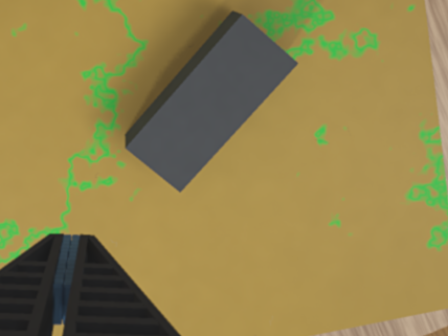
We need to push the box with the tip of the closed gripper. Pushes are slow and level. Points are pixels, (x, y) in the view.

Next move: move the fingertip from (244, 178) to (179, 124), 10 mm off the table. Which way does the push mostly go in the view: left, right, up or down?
left

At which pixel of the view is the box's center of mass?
(206, 101)

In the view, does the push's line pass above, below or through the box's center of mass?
Below it

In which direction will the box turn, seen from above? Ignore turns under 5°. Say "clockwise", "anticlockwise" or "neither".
clockwise
